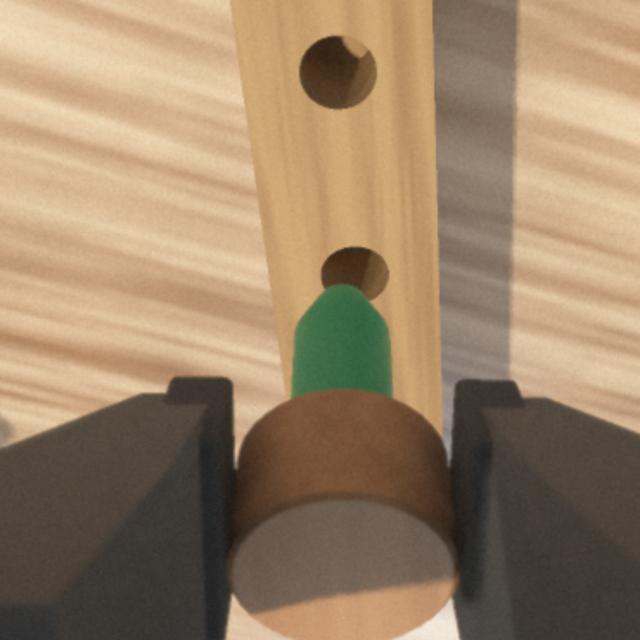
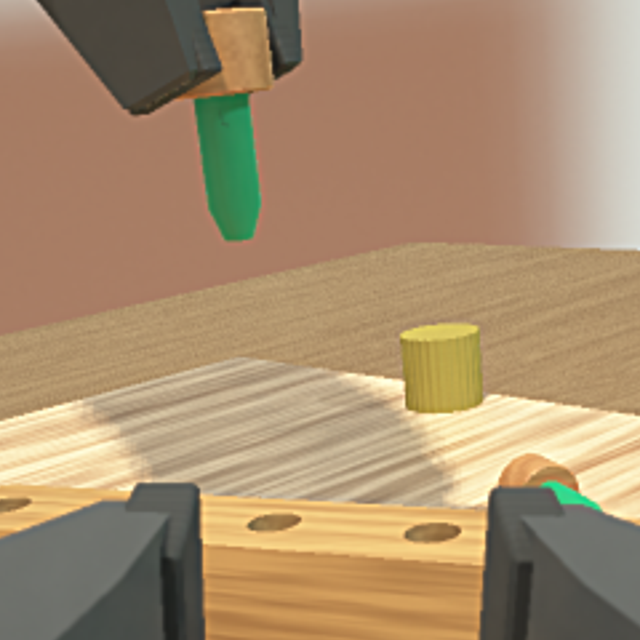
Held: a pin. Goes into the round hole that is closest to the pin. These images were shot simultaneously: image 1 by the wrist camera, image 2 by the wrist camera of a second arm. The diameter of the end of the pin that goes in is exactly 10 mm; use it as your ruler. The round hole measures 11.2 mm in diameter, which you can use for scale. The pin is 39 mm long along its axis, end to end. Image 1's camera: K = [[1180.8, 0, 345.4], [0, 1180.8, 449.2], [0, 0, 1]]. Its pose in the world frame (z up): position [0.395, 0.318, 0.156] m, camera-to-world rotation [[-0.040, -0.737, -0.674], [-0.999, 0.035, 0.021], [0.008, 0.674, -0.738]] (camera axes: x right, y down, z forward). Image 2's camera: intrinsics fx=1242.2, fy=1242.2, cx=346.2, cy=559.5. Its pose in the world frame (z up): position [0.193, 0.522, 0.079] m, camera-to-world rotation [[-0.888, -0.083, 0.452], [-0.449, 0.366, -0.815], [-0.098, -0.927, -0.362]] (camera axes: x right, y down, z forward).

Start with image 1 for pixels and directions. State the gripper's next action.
It's lined up and straight, so push it straight in.
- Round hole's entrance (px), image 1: (338, 73)
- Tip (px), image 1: (341, 305)
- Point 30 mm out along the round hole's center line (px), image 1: (338, 179)
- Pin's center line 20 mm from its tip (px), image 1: (342, 428)
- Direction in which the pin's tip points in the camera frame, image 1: [-0.01, -0.67, 0.74]
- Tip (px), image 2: (239, 239)
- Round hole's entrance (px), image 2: (274, 522)
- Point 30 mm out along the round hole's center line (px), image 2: (255, 377)
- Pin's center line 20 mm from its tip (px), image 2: (224, 126)
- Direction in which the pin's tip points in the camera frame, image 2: [0.10, 0.93, 0.36]
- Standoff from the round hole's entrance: 56.4 mm
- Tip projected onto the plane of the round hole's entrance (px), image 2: (275, 522)
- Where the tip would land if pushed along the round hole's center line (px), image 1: (339, 74)
